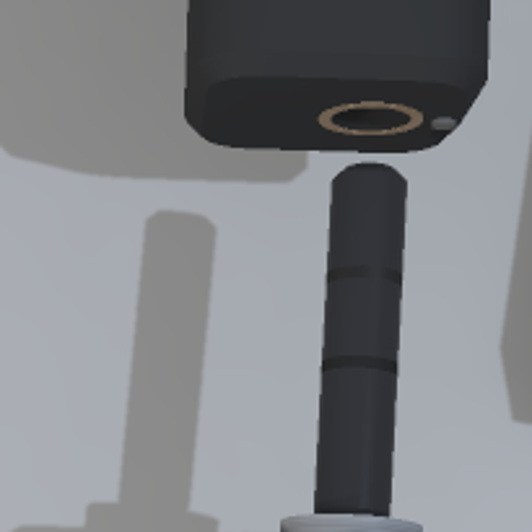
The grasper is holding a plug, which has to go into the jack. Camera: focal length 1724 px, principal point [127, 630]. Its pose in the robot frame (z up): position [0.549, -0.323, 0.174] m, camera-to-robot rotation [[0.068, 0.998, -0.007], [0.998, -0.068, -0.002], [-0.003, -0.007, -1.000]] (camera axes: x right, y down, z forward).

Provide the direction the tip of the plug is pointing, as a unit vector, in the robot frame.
[-0.99, 0.13, -0.07]

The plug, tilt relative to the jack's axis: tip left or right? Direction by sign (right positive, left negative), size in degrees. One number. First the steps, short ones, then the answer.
Tip at [369, 171]
20 mm back along its center line: [357, 405]
If it were straight, that would be at [362, 409]
The difference has a component of 4.6 px left
At about 12.06 px/mm, that's 4.6 / 12.06 = 0.4 mm
Its tail end leans asin(0.4 / 20) = 1° that way, so its tip points right
Answer: 1

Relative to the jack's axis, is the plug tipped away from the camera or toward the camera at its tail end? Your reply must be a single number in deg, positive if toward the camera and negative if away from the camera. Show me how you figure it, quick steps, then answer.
Tip at [369, 171]
20 mm back along its center line: [357, 405]
If it were straight, that would be at [362, 409]
The difference has a component of 2.4 px toward the camera
At about 1.67 px/mm, that's 2.4 / 1.67 = 1.4 mm
Its tail end leans asin(1.4 / 20) = 4° that way, so its tip points away from the camera
Answer: 4

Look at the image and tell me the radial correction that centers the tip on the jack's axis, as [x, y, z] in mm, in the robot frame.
[0.0, 0.0, -0.6]

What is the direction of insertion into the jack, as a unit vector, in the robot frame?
[-0.99, 0.10, 0.00]

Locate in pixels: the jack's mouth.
[370, 119]

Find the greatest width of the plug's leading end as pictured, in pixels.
53 px

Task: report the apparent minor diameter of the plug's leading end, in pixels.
18 px

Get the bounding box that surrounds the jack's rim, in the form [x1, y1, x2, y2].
[330, 106, 411, 131]

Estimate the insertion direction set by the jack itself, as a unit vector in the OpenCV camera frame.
[0.03, -1.00, 0.01]

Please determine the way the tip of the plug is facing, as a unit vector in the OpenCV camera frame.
[0.06, -1.00, 0.08]

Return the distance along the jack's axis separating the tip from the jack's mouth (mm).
4.6 mm

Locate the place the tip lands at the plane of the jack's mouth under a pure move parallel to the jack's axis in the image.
[371, 116]

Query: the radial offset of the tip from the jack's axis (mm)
0.6 mm
